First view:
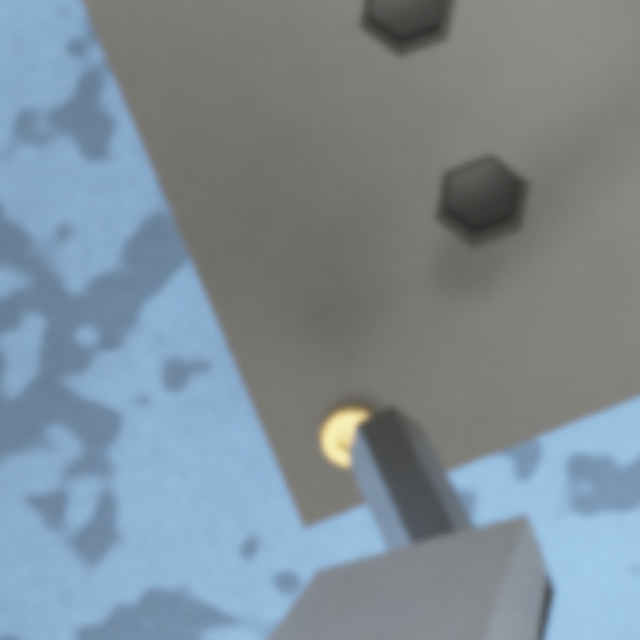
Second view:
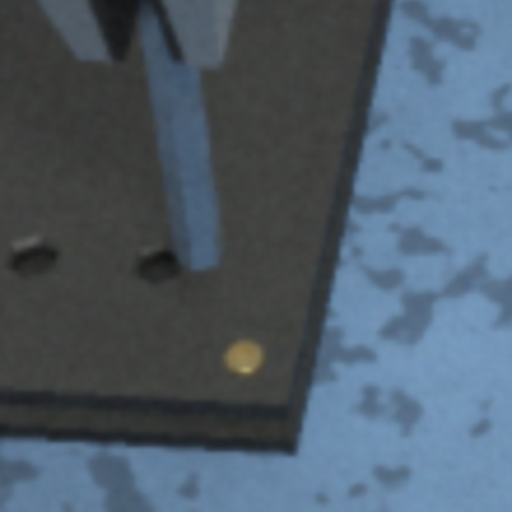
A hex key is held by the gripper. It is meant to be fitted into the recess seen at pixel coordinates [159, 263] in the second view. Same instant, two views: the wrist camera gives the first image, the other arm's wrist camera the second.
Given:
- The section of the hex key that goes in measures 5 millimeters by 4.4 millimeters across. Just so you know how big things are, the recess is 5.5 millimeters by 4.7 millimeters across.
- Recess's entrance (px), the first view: x=482, y=201
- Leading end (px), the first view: x=384, y=441
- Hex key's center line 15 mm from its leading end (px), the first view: x=428, y=533
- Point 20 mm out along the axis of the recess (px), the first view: x=500, y=312
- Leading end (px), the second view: x=200, y=258
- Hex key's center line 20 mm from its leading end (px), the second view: x=177, y=97
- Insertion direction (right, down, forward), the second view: [0.06, 0.64, 0.77]
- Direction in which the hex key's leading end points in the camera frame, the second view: [0.04, 0.76, 0.65]
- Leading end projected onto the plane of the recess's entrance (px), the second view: x=217, y=336
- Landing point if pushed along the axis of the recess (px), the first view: x=381, y=365
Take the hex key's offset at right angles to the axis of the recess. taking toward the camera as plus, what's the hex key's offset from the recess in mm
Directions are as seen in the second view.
+12.7 mm
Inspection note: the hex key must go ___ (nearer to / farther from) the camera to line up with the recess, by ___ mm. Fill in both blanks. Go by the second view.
Farther from, 12.7 mm
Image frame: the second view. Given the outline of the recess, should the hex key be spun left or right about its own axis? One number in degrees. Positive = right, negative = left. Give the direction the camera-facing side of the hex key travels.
+2
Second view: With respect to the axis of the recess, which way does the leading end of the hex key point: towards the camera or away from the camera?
Towards
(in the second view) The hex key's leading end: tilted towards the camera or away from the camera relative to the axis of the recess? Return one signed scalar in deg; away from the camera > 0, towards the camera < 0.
-9
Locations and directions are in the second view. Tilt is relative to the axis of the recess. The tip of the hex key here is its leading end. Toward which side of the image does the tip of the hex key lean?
Left
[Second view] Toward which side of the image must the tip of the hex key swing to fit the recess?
Right
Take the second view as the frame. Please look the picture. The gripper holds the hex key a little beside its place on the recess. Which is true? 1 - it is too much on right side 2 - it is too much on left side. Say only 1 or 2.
1
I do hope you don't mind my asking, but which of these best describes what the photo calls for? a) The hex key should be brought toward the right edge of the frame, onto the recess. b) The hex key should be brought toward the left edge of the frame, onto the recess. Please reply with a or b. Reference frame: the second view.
b
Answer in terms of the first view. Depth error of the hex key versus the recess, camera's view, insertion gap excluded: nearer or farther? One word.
farther
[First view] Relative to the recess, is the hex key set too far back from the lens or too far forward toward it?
Too far back from the lens, 10.9 mm.
